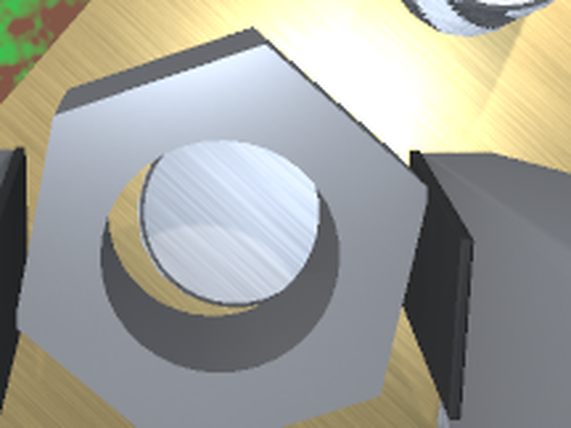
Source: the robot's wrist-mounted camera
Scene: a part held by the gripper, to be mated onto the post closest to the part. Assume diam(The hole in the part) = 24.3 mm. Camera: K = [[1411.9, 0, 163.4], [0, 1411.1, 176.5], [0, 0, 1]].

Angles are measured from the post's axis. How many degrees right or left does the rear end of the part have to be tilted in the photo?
7° left.

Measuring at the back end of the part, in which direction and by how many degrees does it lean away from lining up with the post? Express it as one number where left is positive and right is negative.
-7°

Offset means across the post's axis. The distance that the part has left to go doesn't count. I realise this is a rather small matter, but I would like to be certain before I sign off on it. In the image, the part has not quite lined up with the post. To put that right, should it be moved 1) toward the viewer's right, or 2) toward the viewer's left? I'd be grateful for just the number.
1

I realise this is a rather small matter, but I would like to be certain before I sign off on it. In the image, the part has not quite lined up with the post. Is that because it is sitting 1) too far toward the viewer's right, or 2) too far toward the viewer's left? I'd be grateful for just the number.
2

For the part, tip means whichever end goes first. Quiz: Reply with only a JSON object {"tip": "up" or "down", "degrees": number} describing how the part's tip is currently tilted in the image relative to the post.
{"tip": "up", "degrees": 8}

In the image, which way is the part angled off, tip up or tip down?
Tip up

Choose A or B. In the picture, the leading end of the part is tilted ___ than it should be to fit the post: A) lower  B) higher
B
